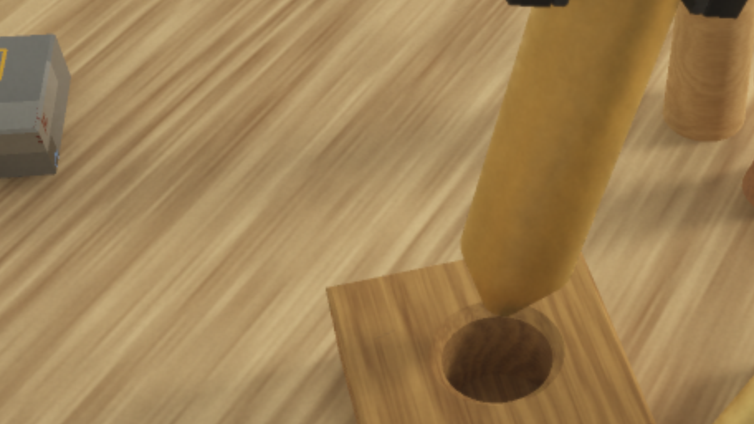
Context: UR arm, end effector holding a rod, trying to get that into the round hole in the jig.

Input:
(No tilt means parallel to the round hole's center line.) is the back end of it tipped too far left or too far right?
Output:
right
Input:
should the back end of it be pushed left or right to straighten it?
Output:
left
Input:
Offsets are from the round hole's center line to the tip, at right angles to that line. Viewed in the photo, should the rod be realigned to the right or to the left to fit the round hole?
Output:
Left
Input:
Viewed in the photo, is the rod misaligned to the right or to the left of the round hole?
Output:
Right
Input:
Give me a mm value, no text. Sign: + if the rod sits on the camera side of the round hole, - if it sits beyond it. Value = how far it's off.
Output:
-4
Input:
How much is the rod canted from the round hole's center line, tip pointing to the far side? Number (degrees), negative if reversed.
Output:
-4.2
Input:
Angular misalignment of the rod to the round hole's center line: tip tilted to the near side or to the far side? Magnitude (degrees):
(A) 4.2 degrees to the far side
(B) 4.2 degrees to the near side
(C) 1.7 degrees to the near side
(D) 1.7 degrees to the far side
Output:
B
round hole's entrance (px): [497, 351]
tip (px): [500, 302]
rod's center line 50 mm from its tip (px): [591, 43]
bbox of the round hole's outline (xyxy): [441, 309, 552, 395]
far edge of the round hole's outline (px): [495, 309]
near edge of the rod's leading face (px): [501, 316]
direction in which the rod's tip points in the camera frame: [-0.34, 0.67, 0.66]
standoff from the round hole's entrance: 7 mm
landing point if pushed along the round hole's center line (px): [501, 331]
